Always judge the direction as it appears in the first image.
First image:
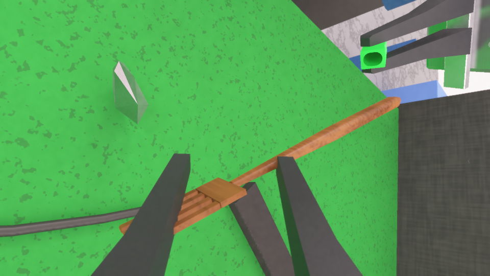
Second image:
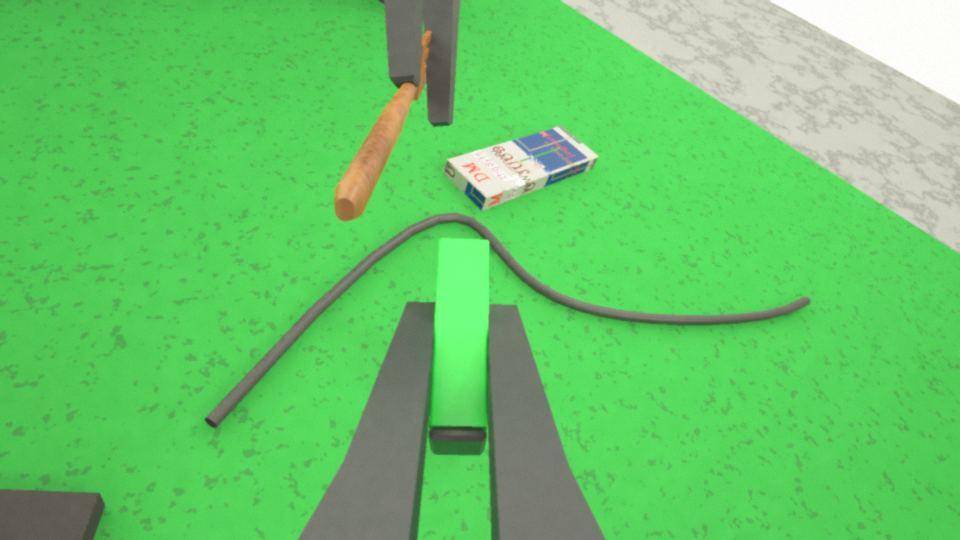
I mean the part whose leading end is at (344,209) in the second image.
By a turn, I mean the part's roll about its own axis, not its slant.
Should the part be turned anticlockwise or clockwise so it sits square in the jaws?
clockwise
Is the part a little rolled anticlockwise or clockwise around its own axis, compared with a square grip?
anticlockwise
